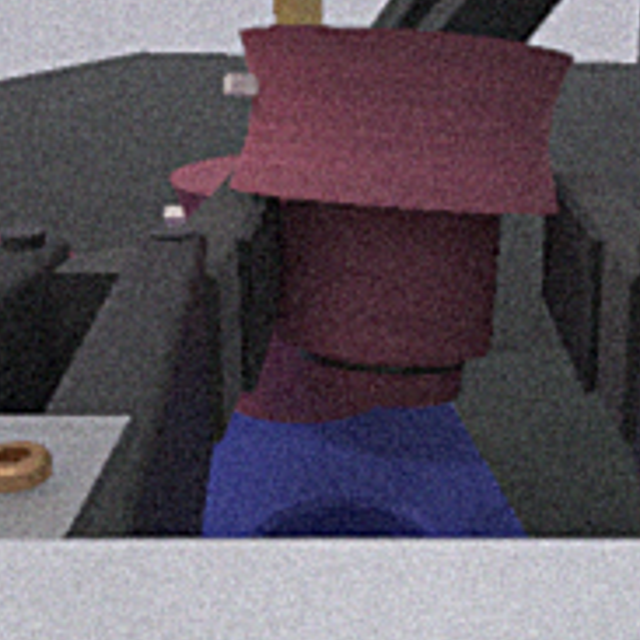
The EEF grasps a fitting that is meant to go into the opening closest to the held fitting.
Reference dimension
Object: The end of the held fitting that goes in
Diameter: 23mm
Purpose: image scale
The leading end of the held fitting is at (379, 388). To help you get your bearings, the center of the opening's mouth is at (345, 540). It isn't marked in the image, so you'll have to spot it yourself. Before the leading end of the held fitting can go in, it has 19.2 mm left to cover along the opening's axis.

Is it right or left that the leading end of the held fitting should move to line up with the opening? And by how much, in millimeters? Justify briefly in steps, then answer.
Tip at (379, 388), opening at (345, 540)
Gap along the axis ≈ 19.2 mm
Pushed straight in, it lands at (379, 514)
Its miss has a component of 34.3 px right
Scale that way ≈ 7.16 px/mm
Offset = 34.3 / 7.16 = 4.8 mm
Answer: left, 4.8 mm
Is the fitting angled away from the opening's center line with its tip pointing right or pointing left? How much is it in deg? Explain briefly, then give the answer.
Tip at (379, 388)
30 mm back along its center line: (396, 172)
If it were straight, that would be at (379, 176)
The difference has a component of 18.1 px right
At about 7.45 px/mm, that's 18.1 / 7.45 = 2.4 mm
Its top leans asin(2.4 / 30) = 5° that way, so its tip points left
Answer: left, 5°
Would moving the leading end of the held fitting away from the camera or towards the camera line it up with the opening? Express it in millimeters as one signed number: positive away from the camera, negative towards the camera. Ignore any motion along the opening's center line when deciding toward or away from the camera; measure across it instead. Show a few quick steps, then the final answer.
Tip at (379, 388), opening at (345, 540)
Gap along the axis ≈ 19.2 mm
Pushed straight in, it lands at (379, 514)
Its miss has a component of 25.9 px away from the camera
Scale that way ≈ 3.5 px/mm
Offset = 25.9 / 3.5 = 7.4 mm
Answer: -7.4
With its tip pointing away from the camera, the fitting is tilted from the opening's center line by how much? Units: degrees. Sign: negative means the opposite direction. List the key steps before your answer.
If it were straight, the fitting would be seen about 68° from end-on
It's seen about 78° from end-on
Its top leans 78 - 68 = 10° away from the camera, so its tip points towards the camera
Answer: -10
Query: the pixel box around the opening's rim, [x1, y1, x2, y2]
[256, 499, 434, 588]
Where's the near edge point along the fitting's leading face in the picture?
(382, 406)
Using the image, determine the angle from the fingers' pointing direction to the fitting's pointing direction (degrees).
100°
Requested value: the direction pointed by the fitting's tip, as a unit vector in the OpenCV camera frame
[-0.08, 0.99, 0.08]
